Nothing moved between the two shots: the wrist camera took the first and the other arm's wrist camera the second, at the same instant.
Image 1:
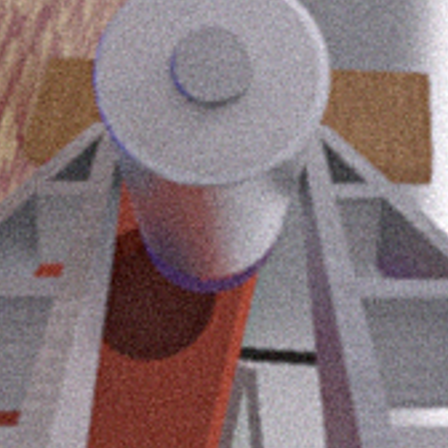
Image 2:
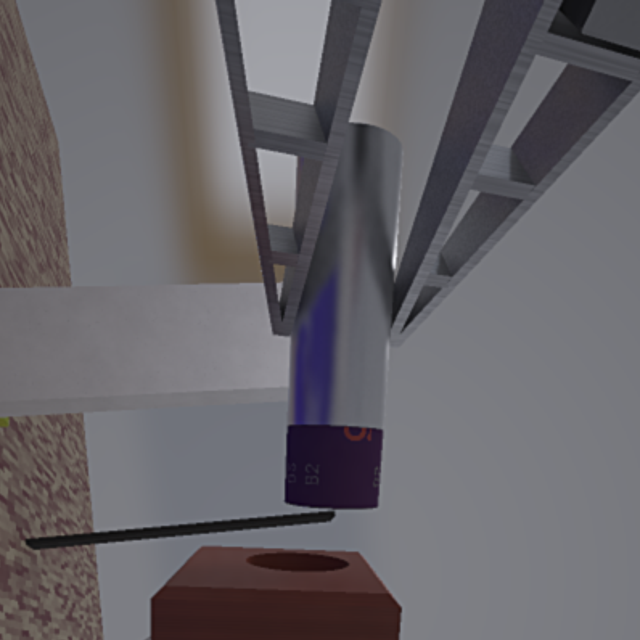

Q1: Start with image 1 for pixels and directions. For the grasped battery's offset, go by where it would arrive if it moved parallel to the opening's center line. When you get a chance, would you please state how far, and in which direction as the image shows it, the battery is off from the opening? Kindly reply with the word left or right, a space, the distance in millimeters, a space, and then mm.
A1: right 9.5 mm

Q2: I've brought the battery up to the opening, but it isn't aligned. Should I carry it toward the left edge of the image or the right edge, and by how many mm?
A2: The left edge, 9.5 mm

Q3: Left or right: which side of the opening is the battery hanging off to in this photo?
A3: right

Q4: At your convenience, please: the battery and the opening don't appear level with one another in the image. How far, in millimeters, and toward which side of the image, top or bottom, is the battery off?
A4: Toward the top, 8.9 mm

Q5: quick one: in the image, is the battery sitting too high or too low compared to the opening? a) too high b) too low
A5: a
